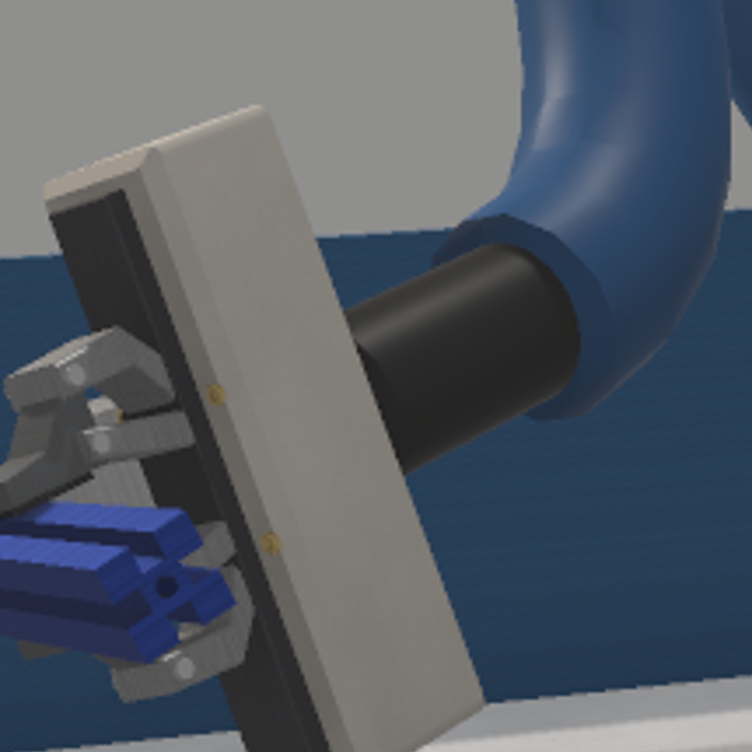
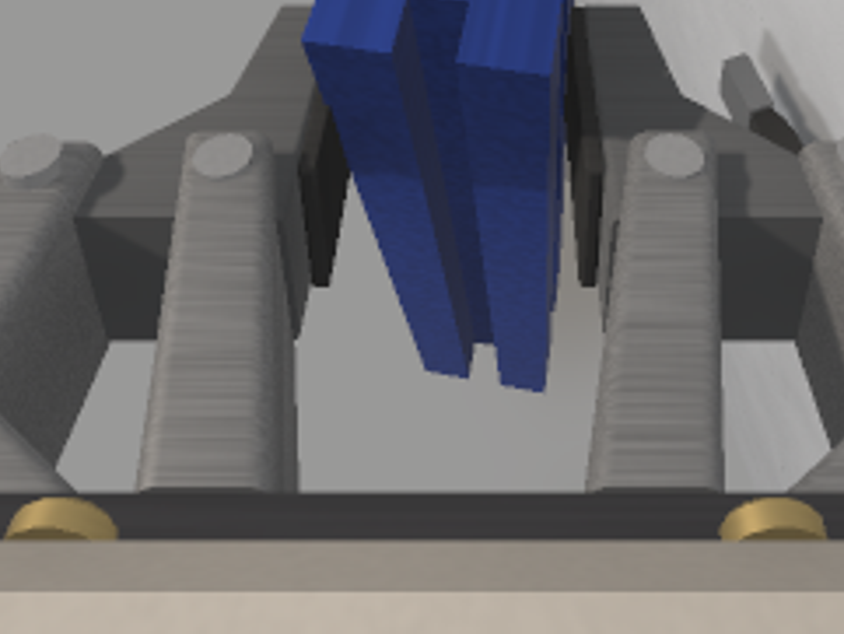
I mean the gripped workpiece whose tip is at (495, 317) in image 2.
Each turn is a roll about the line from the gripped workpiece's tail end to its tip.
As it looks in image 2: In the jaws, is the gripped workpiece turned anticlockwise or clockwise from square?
Clockwise
